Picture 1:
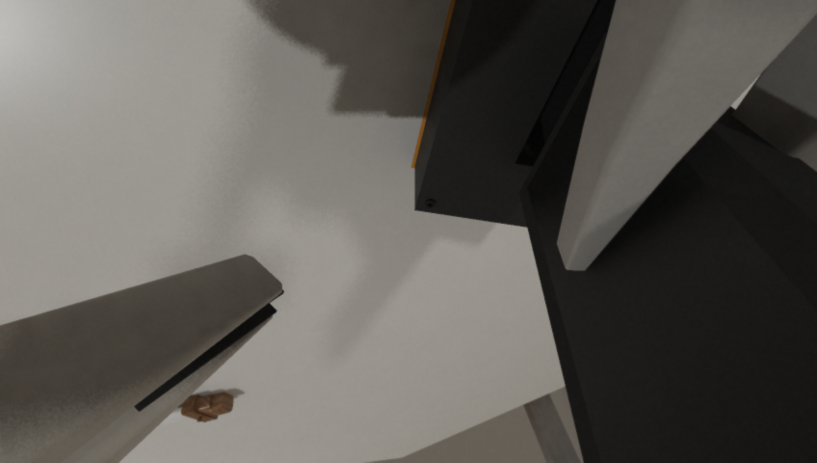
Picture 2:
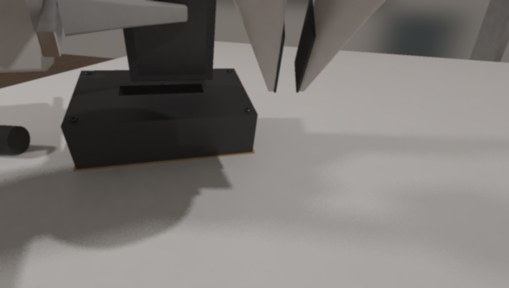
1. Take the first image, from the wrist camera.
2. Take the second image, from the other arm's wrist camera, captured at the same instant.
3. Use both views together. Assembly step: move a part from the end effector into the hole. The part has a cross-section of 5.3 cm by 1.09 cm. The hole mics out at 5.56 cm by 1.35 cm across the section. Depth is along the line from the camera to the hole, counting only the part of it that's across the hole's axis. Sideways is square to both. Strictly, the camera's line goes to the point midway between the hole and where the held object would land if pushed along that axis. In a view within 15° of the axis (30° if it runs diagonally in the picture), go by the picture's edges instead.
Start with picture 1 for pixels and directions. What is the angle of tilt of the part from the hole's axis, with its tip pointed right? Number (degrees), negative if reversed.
2

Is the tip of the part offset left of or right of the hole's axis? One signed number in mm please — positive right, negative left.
-5.9

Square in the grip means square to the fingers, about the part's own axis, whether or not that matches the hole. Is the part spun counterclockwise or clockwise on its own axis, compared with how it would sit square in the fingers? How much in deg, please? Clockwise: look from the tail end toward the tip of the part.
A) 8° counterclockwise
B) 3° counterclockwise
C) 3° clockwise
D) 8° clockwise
D

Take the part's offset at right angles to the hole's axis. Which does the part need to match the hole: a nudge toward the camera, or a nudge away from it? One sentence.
It needs a nudge toward the camera.

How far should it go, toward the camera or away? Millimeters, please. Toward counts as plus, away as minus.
+4.6 mm

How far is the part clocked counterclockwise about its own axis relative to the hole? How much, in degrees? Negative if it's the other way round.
1
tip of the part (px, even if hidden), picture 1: (569, 129)
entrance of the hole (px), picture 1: (572, 93)
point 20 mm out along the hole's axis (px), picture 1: (596, 125)
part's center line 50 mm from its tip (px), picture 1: (633, 252)
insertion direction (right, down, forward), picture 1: [0.02, -0.72, 0.69]
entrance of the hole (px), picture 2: (162, 89)
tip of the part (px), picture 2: (172, 77)
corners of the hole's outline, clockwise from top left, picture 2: (119, 85), (201, 83), (203, 92), (118, 95)
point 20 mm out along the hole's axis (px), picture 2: (159, 61)
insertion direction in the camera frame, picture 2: [-0.11, 0.78, 0.62]
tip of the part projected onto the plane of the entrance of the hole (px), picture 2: (173, 88)
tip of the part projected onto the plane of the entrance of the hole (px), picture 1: (561, 116)

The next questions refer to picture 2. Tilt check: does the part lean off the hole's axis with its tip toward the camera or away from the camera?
away

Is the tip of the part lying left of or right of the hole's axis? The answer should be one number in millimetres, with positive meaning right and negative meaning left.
7.4

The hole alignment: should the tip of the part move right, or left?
left
